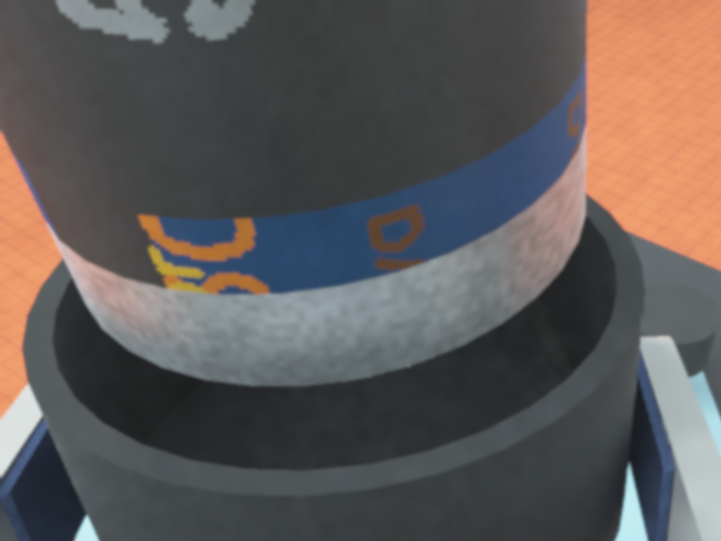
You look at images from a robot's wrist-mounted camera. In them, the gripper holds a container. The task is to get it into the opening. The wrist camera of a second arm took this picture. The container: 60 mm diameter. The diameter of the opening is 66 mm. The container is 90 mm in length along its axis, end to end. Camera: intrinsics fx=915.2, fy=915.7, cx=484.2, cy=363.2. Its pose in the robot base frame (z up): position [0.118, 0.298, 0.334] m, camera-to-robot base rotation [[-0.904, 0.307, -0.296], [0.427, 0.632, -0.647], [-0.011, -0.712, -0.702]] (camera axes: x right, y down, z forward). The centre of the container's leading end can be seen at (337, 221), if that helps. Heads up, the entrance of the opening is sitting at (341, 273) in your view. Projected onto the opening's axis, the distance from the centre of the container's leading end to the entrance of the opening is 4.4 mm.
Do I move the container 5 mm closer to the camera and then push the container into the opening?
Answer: No. Swing the container's tail end 3° right and 5° farther from the camera, pivoting on its leading end. Then make that move, and guide it straight in.
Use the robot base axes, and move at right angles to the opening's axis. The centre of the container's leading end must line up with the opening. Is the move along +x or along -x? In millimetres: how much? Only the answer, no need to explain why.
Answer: 2 mm +x
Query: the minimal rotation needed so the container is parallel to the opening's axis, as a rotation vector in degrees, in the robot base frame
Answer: [4, -4, 0]
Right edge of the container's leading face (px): (560, 182)
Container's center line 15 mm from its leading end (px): (312, 109)
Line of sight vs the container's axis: 56°
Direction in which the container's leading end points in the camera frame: [0.07, 0.72, 0.69]
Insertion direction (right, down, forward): [0.03, 0.78, 0.63]
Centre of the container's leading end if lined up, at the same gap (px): (336, 242)
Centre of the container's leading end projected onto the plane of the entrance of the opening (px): (342, 252)
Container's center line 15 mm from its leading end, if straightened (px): (320, 103)
